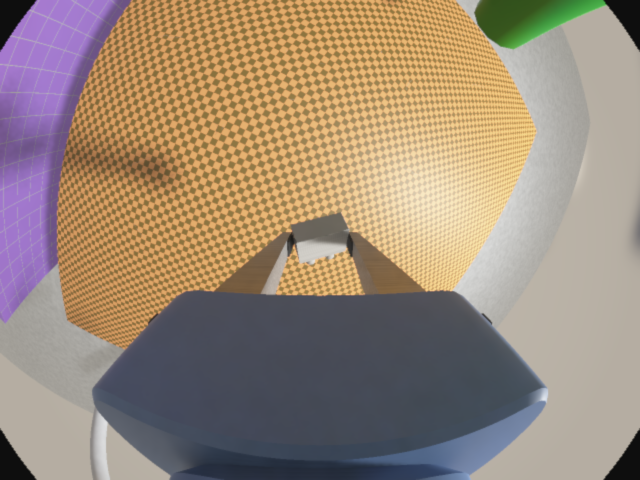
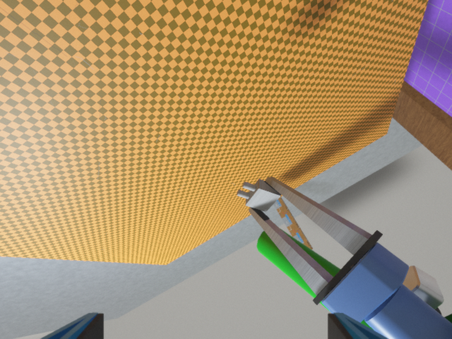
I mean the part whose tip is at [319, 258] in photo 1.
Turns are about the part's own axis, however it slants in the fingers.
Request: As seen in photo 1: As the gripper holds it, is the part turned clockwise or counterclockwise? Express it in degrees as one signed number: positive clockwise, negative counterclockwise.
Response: -18
